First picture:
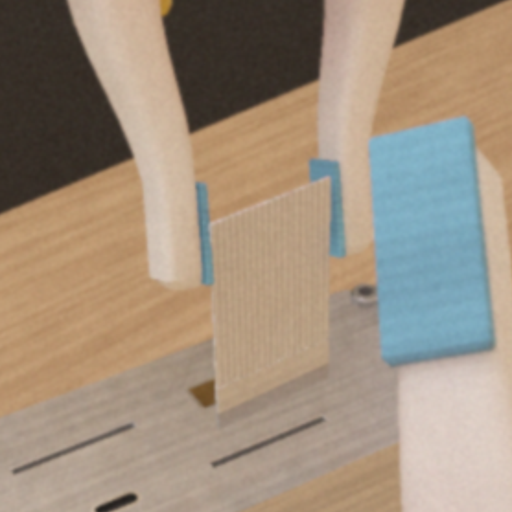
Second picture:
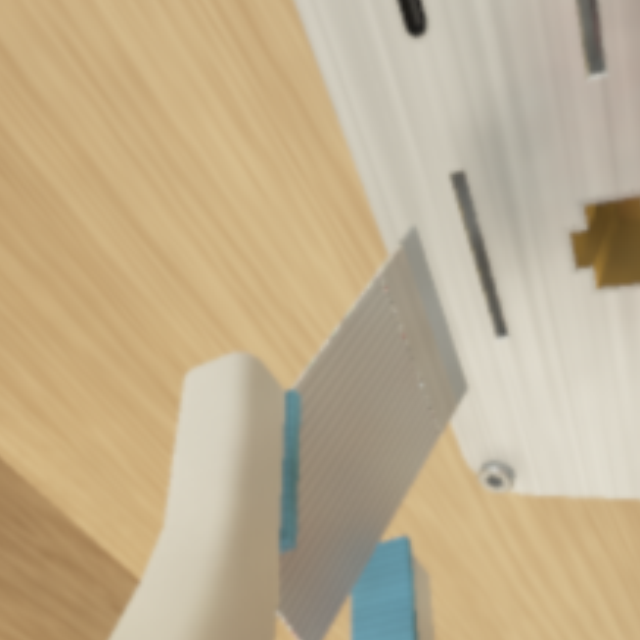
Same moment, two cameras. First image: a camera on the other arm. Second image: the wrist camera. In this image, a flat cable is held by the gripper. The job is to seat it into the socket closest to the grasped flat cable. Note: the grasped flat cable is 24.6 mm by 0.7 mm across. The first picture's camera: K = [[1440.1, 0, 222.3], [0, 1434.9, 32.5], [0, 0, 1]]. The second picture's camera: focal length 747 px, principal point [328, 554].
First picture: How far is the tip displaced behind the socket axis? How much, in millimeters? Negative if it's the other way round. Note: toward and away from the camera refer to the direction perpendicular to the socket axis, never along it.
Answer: -2.0
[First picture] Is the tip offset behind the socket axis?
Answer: No
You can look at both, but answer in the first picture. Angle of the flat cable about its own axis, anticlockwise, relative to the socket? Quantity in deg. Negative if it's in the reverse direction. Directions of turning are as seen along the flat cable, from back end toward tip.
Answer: 1
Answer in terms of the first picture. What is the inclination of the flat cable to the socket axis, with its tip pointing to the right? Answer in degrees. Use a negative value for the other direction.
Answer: 0
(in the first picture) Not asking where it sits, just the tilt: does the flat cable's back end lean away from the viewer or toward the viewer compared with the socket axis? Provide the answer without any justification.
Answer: Toward
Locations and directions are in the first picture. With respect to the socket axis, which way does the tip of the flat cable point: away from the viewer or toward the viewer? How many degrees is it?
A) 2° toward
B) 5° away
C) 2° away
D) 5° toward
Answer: B
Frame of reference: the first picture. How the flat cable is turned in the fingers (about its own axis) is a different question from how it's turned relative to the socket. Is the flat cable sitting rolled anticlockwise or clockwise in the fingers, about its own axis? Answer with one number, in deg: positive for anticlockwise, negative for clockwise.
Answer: 1
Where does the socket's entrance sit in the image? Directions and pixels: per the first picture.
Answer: [269, 440]
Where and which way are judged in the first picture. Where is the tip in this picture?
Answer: [273, 402]
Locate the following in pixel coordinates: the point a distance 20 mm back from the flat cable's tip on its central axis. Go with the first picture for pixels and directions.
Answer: [272, 320]
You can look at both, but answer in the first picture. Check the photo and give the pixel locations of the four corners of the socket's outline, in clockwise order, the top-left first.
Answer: [209, 461], [322, 414], [326, 419], [213, 466]
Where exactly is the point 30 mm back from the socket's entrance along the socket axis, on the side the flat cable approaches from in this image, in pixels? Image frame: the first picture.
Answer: [268, 312]
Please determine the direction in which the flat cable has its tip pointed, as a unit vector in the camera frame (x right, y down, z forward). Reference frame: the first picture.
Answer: [0.03, 0.87, 0.50]
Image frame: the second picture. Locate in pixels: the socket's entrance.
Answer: [482, 263]
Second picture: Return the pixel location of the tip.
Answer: [442, 313]
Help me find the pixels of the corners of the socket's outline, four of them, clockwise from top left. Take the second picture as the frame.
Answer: [451, 174], [463, 172], [508, 337], [497, 338]
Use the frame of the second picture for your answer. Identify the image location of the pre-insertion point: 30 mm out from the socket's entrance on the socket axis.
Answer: [409, 417]
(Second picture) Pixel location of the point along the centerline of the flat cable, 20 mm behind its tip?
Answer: [377, 414]
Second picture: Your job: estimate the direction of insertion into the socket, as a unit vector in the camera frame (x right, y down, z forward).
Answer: [0.38, -0.79, 0.48]
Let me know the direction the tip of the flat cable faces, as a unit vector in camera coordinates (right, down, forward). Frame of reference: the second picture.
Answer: [0.46, -0.75, 0.47]
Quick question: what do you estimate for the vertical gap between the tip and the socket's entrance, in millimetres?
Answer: 10.9
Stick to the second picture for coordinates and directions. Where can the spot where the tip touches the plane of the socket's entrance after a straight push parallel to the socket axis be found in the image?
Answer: [466, 263]
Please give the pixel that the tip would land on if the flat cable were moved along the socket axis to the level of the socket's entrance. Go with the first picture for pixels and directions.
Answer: [274, 447]
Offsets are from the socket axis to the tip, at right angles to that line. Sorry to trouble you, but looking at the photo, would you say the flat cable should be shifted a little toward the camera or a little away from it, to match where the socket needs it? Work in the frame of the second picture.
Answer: toward
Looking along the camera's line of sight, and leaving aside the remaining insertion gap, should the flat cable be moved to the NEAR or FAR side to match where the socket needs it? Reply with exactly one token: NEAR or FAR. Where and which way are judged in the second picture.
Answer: NEAR
